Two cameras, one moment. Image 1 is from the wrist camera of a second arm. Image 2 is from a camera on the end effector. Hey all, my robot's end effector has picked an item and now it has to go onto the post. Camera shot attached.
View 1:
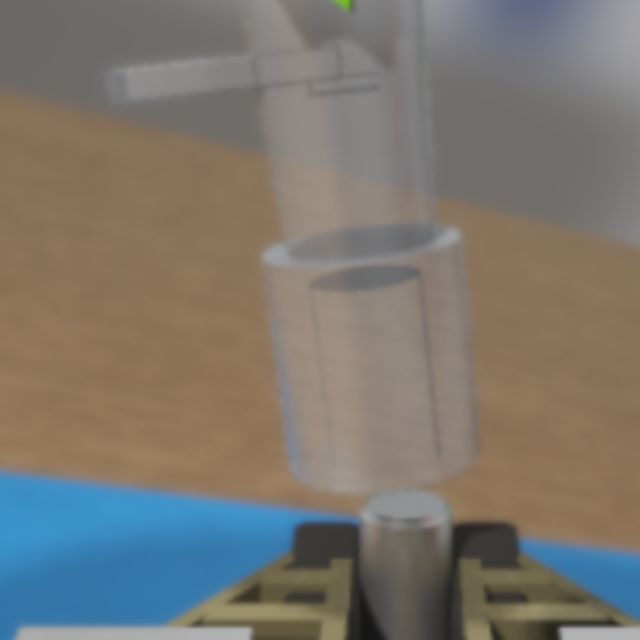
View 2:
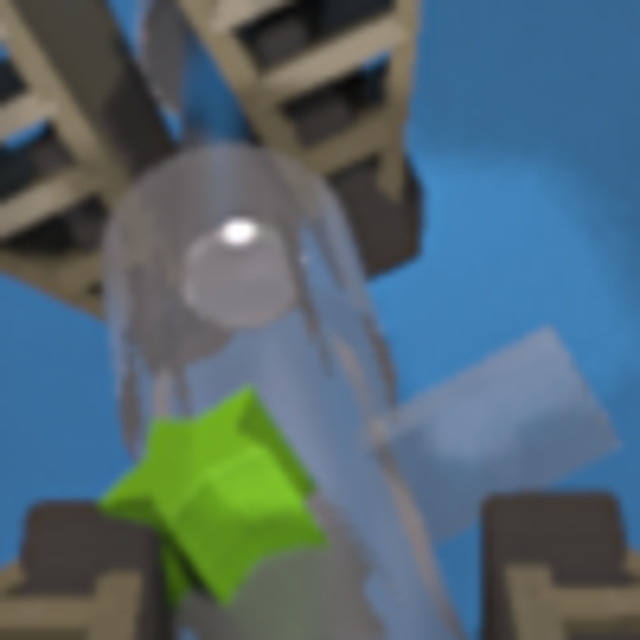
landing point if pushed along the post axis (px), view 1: (386, 529)
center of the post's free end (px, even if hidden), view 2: (244, 283)
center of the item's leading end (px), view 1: (386, 458)

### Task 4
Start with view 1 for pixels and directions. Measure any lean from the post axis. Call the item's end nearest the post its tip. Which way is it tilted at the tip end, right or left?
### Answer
right

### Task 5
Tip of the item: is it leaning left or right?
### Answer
Right.

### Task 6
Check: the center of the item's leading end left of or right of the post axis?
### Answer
left

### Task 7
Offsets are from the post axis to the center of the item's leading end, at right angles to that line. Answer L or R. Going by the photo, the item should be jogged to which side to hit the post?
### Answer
R
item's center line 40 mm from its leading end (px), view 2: (309, 626)
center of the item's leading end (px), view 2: (226, 257)
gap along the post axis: 6.4 mm
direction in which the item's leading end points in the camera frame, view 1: [0.11, 0.96, 0.26]

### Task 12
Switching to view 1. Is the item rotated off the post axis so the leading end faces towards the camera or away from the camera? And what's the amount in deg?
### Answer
away, 2 degrees
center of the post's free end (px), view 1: (405, 503)

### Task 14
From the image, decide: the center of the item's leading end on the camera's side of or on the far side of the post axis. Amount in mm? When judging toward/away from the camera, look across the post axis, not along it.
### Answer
camera's side, 5.9 mm
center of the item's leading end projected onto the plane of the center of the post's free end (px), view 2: (223, 206)
